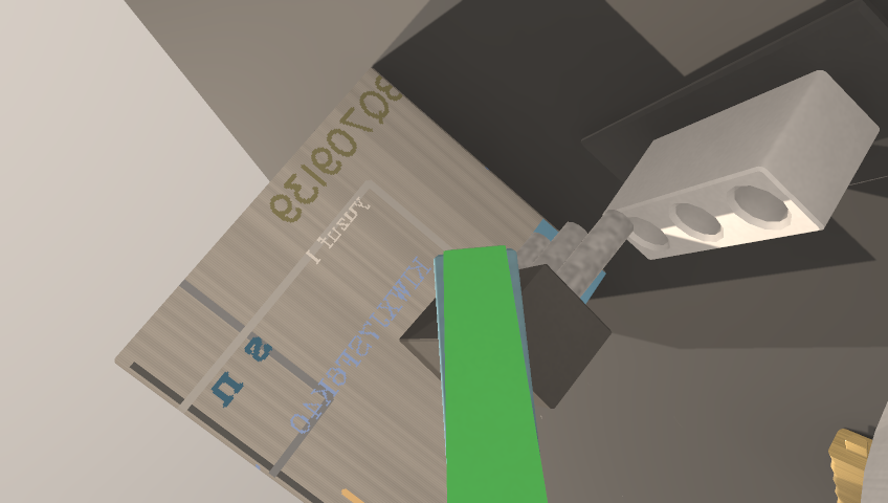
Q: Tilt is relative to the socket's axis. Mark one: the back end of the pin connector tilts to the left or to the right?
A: left

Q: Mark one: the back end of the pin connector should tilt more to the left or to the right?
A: right

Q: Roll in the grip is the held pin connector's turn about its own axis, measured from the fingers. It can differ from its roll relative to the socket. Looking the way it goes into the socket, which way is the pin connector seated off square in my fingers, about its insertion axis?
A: Clockwise

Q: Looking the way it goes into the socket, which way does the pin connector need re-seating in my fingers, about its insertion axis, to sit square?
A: Counterclockwise

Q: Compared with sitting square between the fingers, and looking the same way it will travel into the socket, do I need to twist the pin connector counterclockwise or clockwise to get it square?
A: counterclockwise

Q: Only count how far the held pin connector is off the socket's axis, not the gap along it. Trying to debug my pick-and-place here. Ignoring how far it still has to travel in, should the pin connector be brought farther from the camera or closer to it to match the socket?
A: Closer

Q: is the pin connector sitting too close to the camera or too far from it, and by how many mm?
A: too far from the camera, 14.7 mm

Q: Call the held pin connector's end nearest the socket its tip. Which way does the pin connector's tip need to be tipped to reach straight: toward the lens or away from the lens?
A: Toward the lens, by 2.1°.

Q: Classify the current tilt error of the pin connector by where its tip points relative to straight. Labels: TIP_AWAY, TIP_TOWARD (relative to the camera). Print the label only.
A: TIP_AWAY

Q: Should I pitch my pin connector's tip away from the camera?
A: No.

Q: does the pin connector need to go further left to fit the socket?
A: no

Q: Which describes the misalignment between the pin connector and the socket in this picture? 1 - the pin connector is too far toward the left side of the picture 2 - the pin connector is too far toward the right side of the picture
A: 1
